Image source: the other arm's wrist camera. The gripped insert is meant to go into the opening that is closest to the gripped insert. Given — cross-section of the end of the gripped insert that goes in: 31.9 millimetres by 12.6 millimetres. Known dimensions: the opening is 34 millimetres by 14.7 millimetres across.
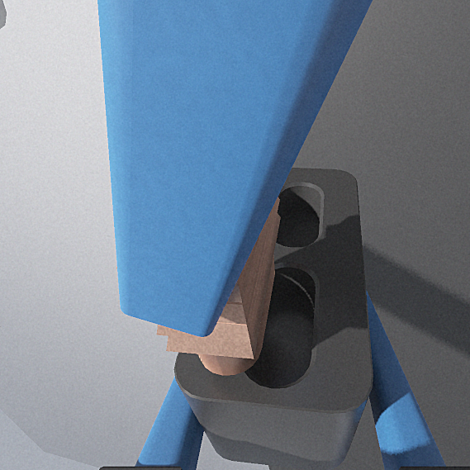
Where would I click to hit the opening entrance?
(283, 315)

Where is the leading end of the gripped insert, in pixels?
(241, 309)

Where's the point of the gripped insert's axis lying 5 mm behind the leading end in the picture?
(238, 296)

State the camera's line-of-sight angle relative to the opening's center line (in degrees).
36.1°

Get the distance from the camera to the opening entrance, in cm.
7.9 cm

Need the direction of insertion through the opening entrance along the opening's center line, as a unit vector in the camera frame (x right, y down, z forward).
[0.02, 0.71, 0.70]

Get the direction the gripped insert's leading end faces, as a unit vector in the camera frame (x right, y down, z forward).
[0.02, 0.69, 0.73]

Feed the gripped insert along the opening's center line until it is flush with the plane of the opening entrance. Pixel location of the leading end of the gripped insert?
(244, 322)

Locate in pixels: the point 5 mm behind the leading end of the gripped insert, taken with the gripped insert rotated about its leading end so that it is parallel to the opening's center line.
(238, 295)

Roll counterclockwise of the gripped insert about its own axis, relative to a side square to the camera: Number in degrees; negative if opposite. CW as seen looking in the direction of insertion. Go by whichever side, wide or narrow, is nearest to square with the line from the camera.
-21.4

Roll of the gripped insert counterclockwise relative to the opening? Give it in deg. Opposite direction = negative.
0.0

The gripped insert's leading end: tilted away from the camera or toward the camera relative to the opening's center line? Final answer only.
away

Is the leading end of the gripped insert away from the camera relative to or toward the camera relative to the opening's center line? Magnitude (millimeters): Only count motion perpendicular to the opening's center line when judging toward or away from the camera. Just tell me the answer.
toward, 0.8 mm
